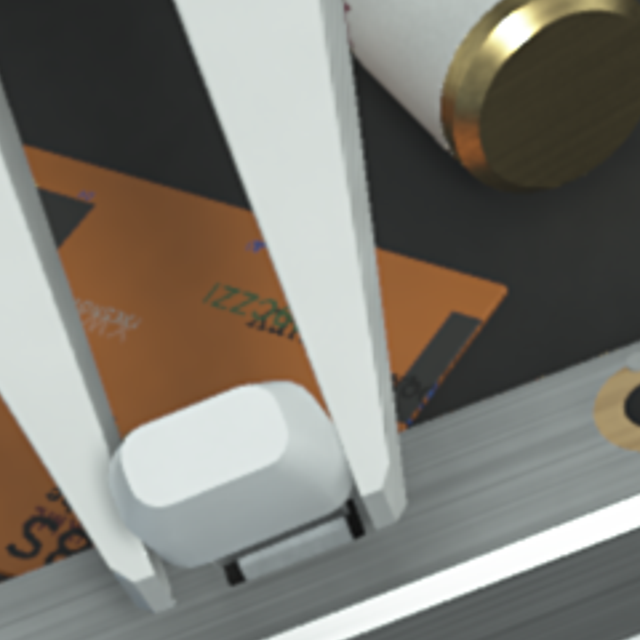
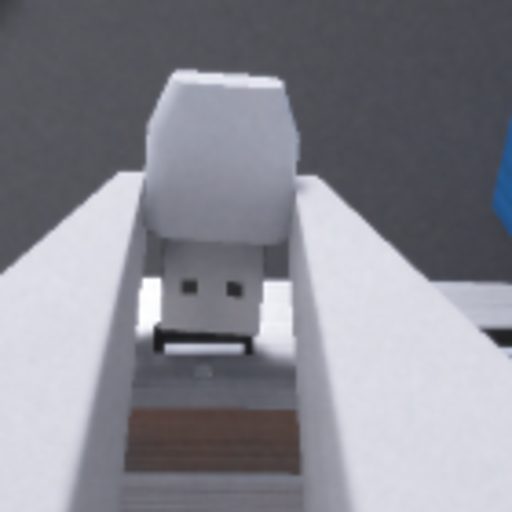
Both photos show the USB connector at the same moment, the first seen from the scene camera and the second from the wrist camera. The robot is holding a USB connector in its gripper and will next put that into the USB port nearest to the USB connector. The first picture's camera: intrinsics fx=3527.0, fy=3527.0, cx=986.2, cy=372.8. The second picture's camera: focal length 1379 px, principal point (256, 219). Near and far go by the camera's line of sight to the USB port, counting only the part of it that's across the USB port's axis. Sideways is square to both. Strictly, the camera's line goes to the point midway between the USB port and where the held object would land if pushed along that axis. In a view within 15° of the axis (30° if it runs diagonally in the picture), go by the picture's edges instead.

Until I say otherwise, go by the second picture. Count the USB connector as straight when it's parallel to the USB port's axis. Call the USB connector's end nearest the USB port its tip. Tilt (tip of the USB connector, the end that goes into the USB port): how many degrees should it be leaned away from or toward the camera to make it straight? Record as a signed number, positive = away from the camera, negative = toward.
30°
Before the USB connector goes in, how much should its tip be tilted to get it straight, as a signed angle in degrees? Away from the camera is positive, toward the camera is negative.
+30°
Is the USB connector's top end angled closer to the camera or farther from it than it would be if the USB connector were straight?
It's angled farther from the camera.
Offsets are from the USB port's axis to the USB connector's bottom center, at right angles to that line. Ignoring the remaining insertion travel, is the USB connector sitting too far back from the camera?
No.
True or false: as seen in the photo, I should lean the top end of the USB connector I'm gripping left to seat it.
True
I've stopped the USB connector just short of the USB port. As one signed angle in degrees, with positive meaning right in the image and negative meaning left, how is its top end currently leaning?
3°
